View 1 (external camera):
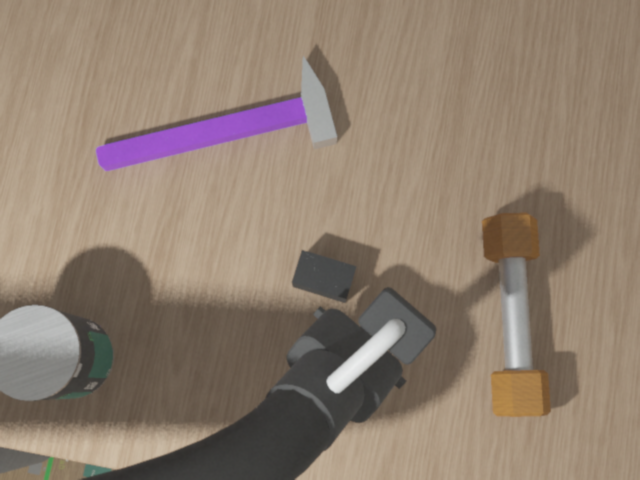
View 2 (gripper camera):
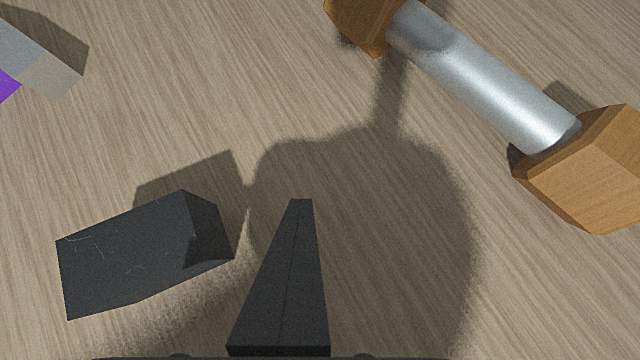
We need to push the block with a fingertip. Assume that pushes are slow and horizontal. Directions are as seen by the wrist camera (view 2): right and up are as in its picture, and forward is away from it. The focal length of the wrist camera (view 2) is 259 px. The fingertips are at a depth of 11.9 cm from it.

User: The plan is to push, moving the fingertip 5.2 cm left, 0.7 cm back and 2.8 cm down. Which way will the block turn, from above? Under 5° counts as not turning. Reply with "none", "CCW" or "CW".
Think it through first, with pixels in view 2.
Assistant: The push goes from (302, 205) to (180, 271).
In view 2, it goes mostly left.
The center of mass is at (157, 251). Projected to the push's height, it's at (152, 251).
The push's line passes below the center of mass.
Pushing left, below the center of mass, turns it clockwise.
Answer: CW

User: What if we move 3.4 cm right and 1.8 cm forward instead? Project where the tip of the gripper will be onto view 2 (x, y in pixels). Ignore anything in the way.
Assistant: (369, 202)

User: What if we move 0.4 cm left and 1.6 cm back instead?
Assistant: (289, 209)
